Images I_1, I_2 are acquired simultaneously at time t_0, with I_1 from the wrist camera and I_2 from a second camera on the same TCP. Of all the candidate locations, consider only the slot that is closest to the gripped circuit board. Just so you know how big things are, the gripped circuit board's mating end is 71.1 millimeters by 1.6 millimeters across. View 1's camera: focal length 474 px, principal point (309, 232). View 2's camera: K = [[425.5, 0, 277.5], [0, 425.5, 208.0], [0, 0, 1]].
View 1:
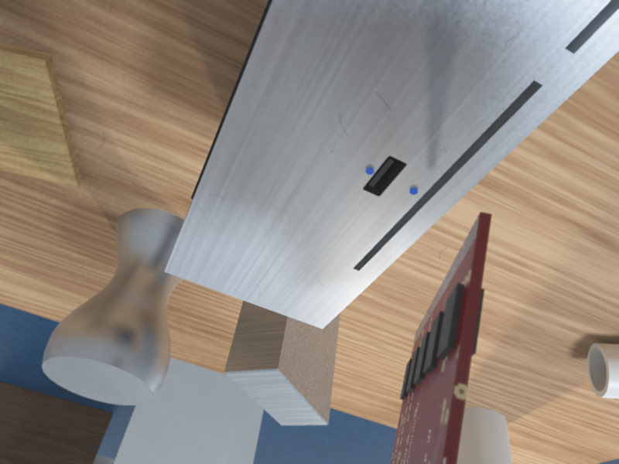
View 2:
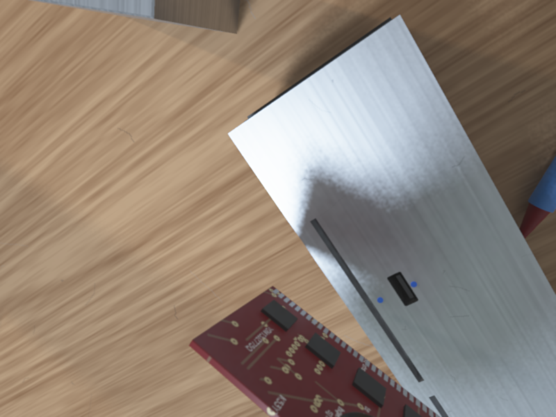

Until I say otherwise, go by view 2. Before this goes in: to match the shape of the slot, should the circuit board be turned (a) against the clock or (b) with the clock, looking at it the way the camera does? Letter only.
b

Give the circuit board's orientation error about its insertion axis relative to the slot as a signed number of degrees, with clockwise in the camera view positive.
-26°

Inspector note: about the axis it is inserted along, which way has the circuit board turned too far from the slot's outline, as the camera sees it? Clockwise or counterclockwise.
counterclockwise

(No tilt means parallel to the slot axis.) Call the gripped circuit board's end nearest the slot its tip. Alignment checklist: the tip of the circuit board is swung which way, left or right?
right

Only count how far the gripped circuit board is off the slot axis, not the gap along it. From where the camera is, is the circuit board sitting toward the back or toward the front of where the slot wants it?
back

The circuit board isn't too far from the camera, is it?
Yes, it is.

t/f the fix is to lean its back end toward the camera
false

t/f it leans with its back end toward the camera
true

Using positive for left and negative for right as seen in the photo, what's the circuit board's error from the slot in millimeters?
+1 mm
